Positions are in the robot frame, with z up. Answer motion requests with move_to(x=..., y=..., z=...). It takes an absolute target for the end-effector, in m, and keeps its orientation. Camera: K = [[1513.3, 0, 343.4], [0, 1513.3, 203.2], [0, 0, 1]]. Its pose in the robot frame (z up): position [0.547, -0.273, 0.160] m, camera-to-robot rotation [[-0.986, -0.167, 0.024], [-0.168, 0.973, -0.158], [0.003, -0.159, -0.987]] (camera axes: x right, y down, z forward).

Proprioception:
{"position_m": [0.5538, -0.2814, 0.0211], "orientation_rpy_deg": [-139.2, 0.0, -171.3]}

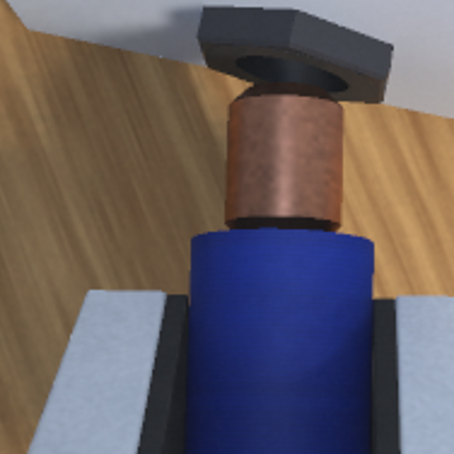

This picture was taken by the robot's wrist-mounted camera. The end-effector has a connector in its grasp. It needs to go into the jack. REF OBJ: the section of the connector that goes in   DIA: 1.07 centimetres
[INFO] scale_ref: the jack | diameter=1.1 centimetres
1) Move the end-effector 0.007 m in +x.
move_to(x=0.5608, y=-0.2814, z=0.0211)
